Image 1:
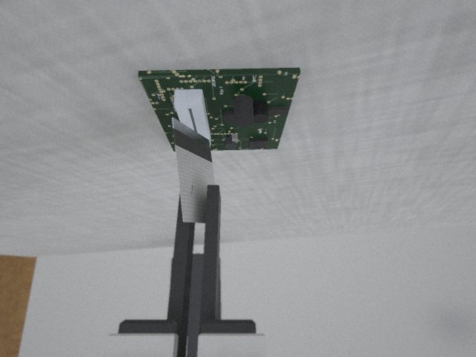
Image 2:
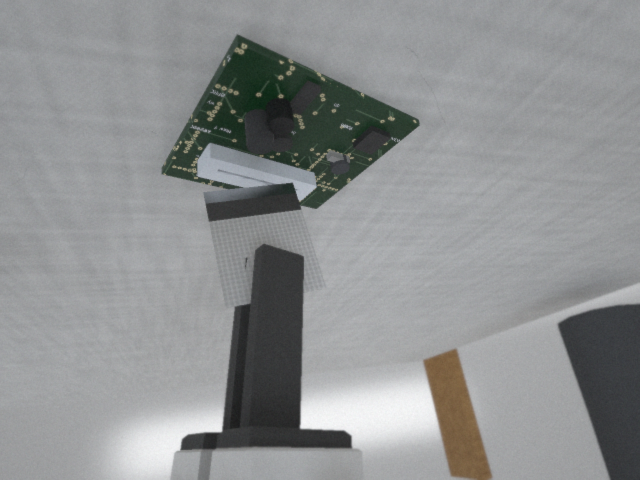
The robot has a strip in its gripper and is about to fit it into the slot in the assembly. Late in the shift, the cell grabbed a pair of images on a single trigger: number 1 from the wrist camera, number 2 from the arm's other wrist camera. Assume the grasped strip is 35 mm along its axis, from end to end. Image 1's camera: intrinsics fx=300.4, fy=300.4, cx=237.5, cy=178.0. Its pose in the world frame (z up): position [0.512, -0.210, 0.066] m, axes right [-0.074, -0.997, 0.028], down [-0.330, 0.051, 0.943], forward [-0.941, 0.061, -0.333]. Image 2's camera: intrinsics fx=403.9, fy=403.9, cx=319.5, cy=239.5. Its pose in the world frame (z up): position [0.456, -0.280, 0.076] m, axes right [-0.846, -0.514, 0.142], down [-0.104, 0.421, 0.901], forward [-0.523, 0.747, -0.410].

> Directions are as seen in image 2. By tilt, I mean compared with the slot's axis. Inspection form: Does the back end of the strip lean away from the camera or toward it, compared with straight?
The back end leans 4° toward the camera.
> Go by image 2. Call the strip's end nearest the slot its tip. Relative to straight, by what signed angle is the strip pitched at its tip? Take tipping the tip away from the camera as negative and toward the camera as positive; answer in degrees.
-4°
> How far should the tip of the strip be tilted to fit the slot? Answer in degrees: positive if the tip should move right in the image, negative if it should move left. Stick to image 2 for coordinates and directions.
+8°
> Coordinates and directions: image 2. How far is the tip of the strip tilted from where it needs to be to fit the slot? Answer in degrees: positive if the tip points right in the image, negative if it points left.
-8°
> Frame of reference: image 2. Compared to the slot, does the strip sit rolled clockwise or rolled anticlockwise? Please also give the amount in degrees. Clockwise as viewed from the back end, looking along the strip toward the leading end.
Anticlockwise, 23°
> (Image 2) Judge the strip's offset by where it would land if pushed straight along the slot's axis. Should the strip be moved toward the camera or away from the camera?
away from the camera
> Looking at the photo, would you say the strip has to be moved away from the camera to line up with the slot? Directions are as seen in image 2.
Yes
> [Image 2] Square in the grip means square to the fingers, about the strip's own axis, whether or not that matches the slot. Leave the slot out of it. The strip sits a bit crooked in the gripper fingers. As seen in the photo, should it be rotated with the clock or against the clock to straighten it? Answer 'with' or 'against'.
with
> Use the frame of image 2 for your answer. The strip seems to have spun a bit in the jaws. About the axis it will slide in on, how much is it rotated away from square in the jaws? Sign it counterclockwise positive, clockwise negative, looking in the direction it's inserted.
22°
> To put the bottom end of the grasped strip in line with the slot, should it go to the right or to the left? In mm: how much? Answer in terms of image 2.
Right, 3.4 mm
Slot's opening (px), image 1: (194, 128)
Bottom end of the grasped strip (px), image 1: (192, 130)
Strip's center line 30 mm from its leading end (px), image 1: (202, 208)
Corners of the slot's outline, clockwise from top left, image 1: (188, 109), (191, 109), (199, 143), (197, 143)
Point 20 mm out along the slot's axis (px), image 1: (193, 176)
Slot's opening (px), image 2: (260, 181)
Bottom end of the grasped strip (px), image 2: (249, 187)
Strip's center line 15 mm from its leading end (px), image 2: (260, 230)
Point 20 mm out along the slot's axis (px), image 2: (266, 241)
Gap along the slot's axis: 2.9 mm
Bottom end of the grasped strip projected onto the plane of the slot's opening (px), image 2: (248, 179)
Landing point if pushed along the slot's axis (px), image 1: (192, 123)
